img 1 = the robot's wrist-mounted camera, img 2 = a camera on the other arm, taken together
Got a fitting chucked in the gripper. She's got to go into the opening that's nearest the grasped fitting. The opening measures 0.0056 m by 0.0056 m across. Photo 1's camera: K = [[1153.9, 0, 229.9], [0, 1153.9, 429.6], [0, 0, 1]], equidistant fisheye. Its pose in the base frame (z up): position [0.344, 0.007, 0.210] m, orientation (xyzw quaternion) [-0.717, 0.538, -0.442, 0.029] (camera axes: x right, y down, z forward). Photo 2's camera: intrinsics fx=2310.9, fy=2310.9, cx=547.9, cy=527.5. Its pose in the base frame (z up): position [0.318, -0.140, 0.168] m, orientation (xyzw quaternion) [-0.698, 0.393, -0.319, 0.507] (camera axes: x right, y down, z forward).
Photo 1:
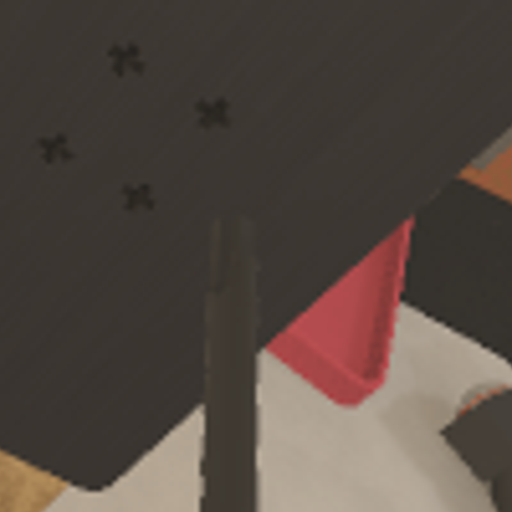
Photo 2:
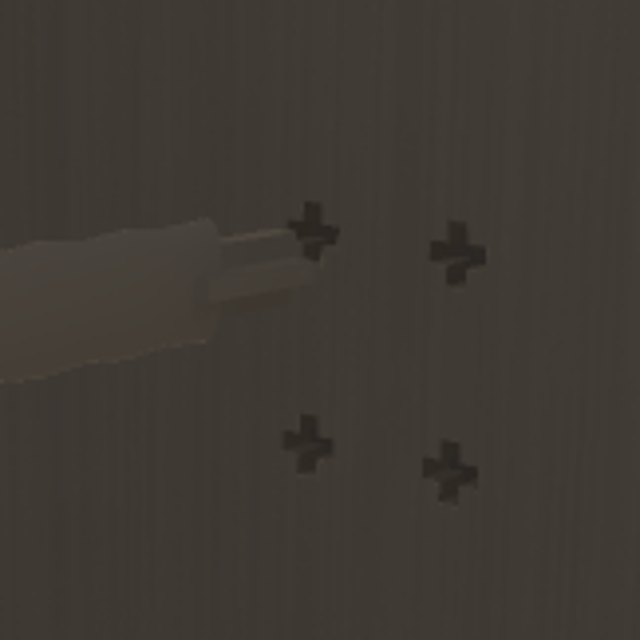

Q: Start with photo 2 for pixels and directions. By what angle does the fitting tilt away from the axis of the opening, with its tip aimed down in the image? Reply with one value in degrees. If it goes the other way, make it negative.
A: 1

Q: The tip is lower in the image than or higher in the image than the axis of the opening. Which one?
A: higher

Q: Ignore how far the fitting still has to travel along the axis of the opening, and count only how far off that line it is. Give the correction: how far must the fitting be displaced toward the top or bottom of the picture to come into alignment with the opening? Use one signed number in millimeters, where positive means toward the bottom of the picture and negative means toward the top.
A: +2 mm

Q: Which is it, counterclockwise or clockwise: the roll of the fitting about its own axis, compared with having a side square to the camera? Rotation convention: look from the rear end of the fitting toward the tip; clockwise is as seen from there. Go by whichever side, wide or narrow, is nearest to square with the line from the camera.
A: clockwise

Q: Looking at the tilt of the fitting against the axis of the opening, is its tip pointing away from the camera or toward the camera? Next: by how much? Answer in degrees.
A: 0 degrees

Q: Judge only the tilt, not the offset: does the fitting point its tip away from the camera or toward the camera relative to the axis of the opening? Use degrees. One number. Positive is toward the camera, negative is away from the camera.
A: 0

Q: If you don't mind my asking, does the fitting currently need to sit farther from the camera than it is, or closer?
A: farther

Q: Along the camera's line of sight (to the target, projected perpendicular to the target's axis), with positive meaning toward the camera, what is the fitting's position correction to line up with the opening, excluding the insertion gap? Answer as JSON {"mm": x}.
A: {"mm": -3}
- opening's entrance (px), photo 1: (213, 114)
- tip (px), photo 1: (233, 230)
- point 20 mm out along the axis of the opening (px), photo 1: (206, 198)
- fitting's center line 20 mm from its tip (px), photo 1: (231, 341)
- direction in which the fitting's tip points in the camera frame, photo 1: [0.01, -0.73, 0.68]
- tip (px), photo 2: (285, 266)
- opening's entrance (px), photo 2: (456, 255)
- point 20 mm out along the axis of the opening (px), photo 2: (320, 288)
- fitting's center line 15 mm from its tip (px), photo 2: (156, 289)
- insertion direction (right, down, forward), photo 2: [0.49, -0.23, 0.84]
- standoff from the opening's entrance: 28 mm
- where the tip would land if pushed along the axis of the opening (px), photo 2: (481, 222)
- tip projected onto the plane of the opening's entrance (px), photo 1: (238, 108)

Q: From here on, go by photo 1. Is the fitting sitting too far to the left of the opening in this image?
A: No

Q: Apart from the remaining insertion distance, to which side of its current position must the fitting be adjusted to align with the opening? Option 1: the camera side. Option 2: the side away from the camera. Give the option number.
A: 2

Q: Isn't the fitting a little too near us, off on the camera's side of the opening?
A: Yes
